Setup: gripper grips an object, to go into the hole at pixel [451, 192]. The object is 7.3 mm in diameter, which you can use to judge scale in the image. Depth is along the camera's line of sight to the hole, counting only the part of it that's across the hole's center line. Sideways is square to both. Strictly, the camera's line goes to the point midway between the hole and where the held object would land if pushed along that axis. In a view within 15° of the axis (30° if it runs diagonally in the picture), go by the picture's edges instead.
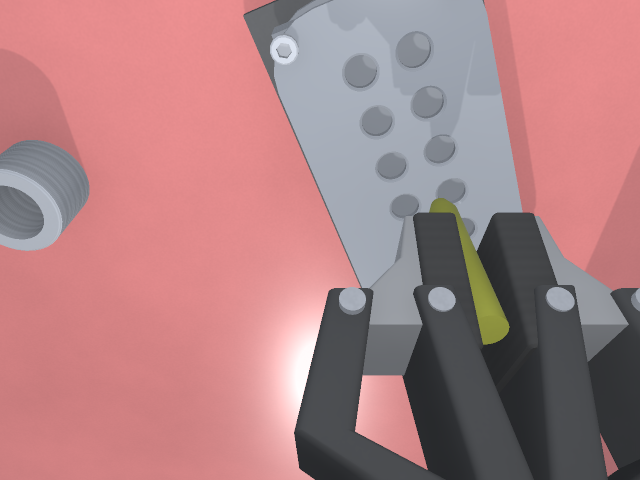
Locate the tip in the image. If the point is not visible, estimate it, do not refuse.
(439, 205)
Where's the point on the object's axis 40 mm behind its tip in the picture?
(482, 314)
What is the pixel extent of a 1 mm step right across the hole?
3.8
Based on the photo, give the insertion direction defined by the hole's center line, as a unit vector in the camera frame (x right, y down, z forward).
[0.00, -0.55, 0.83]
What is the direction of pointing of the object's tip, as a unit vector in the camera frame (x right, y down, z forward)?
[0.00, -0.57, 0.82]
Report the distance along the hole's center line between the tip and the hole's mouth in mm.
10.5 mm
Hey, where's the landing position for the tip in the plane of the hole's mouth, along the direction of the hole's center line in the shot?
(431, 186)
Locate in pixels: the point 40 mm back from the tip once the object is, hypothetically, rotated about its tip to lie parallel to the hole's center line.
(483, 311)
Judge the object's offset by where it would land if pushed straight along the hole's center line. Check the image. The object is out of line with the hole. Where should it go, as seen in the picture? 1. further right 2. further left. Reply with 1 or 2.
1
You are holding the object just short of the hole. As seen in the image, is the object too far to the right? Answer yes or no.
No
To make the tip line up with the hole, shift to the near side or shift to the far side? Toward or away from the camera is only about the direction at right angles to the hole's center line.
far side
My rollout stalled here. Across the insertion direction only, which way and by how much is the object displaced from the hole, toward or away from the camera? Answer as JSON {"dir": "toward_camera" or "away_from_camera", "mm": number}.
{"dir": "toward_camera", "mm": 4.4}
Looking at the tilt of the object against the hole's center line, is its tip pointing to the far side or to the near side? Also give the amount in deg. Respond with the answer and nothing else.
near side, 1 degree
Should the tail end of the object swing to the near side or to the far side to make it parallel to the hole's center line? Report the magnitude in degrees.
near side, 1 degree
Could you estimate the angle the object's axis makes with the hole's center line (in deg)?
1 degree
